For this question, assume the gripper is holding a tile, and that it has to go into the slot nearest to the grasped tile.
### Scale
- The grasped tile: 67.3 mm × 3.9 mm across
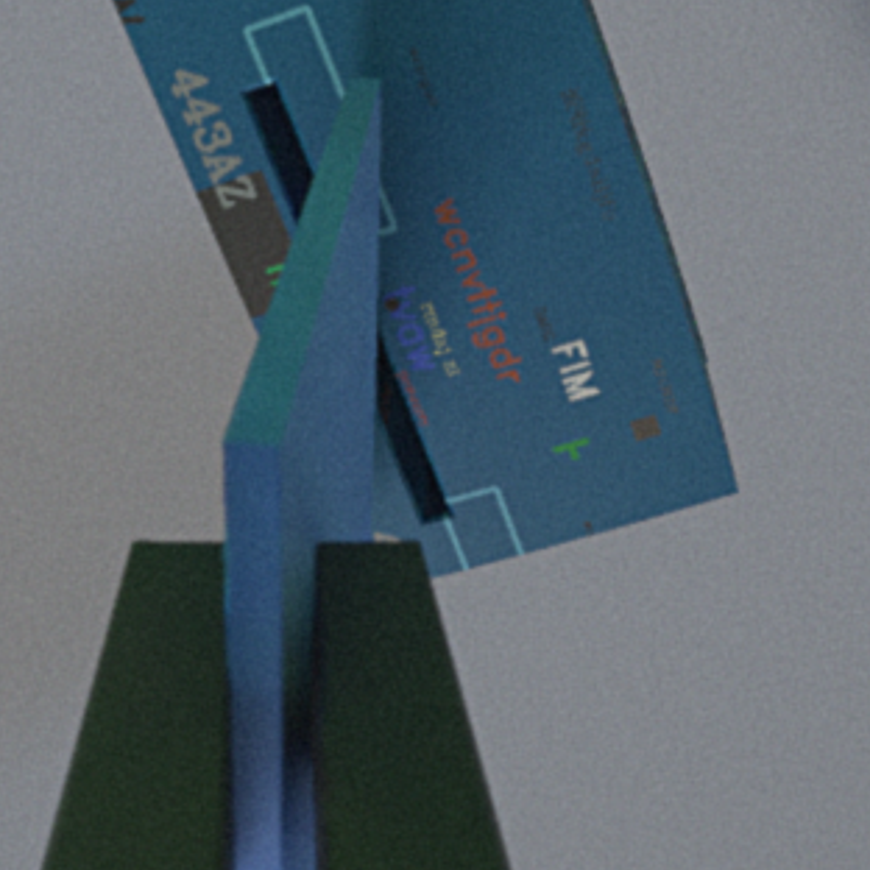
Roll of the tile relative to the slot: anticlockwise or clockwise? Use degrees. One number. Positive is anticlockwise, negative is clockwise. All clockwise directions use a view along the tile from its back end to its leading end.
-22
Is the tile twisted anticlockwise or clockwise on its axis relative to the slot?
clockwise
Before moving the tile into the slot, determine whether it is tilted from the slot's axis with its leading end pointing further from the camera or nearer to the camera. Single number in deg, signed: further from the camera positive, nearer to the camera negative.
1
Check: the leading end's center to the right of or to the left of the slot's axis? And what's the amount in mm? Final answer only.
right, 1.2 mm
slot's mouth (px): [354, 315]
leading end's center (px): [361, 323]
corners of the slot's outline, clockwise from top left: [244, 92], [275, 81], [451, 514], [423, 522]
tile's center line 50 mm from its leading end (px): [320, 521]
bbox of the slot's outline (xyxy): [244, 81, 451, 522]
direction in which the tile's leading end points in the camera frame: [0.14, -0.34, 0.93]
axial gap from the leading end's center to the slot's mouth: 2.5 mm
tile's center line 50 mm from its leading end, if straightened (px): [317, 526]
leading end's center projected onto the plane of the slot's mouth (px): [363, 315]
